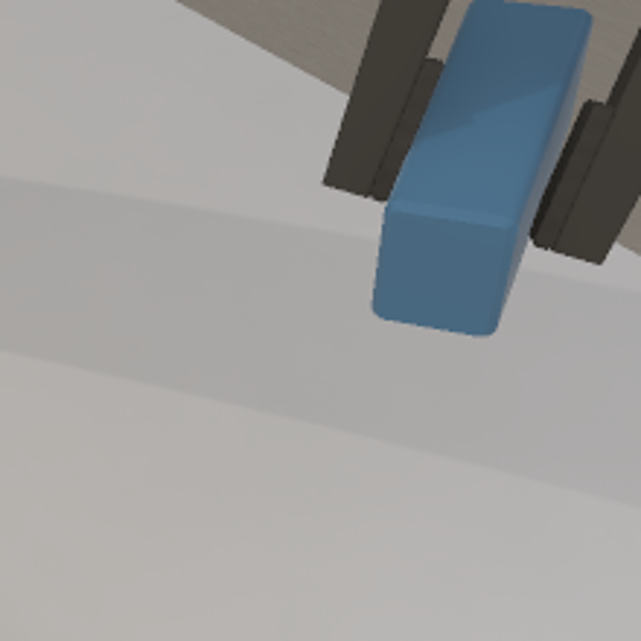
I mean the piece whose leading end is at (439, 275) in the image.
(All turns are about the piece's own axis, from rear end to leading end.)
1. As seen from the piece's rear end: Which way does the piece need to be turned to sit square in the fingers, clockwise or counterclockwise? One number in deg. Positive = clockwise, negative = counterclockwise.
-10
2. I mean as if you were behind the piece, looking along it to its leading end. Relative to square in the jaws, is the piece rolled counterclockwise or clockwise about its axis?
clockwise
